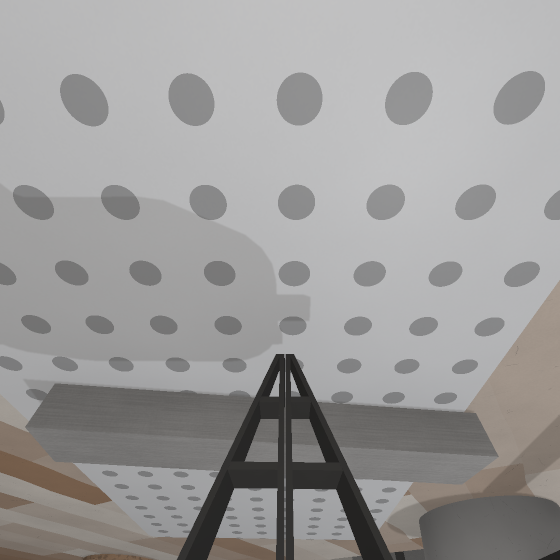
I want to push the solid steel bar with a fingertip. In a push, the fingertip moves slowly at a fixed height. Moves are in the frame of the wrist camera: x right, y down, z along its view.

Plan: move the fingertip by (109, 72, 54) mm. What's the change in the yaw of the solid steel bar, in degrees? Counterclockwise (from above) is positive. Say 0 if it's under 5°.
-14
